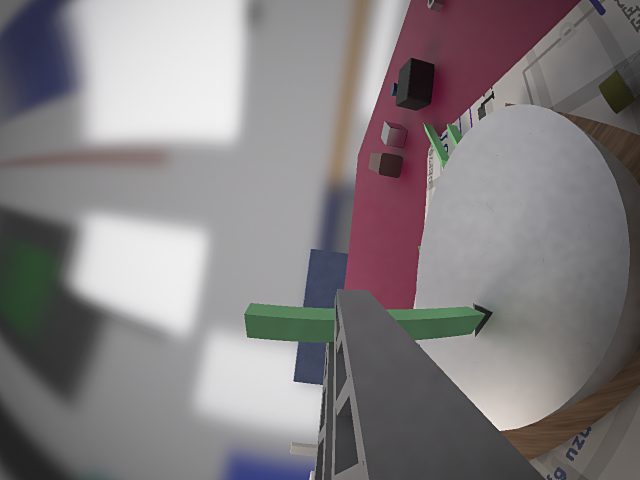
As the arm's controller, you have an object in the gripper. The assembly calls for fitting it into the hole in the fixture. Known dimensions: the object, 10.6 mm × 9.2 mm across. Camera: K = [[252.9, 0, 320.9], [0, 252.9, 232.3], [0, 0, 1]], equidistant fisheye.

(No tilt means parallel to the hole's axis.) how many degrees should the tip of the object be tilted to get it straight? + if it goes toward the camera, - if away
+5°
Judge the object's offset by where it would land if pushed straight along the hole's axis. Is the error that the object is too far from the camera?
Yes
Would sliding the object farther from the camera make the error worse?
Yes
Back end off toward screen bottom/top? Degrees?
Toward screen bottom, 4°
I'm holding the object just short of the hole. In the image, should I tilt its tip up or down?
Down
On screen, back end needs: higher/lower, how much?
Higher, 4°
